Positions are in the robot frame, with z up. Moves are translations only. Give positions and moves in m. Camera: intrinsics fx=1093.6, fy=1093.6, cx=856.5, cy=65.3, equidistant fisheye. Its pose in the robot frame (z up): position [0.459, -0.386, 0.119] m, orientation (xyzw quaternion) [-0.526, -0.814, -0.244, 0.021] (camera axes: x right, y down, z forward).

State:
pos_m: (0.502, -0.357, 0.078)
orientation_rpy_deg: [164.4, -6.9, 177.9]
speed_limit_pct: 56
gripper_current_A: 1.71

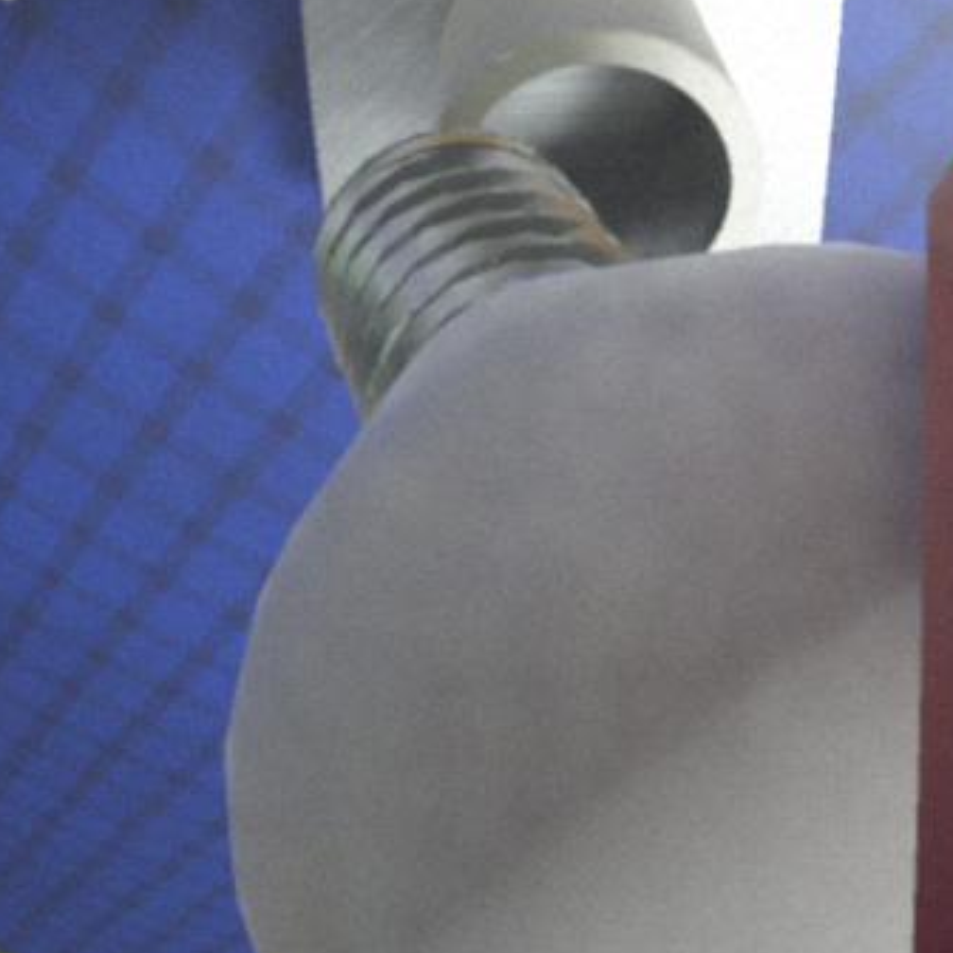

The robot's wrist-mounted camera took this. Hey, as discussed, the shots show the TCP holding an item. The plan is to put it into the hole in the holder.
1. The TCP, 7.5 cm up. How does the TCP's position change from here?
(0.000, 0.000, 0.075)
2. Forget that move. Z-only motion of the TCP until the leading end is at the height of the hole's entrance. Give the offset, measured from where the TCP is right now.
(0.000, 0.000, -0.005)
